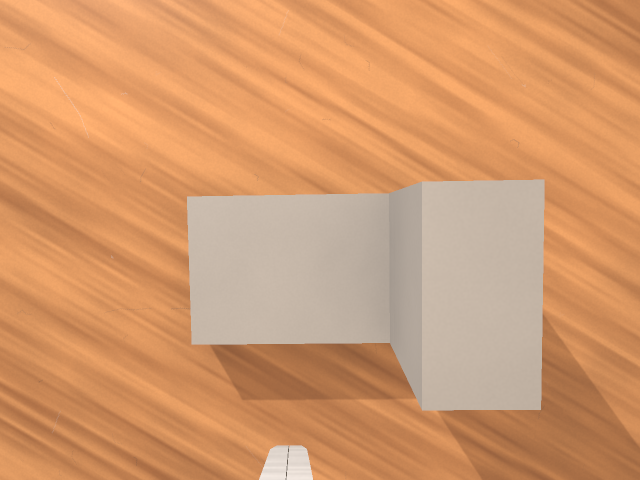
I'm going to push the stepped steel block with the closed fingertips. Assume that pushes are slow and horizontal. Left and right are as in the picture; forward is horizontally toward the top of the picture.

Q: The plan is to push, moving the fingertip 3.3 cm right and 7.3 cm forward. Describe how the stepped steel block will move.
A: It slides, and turns clockwise by about 10° (seen from above).
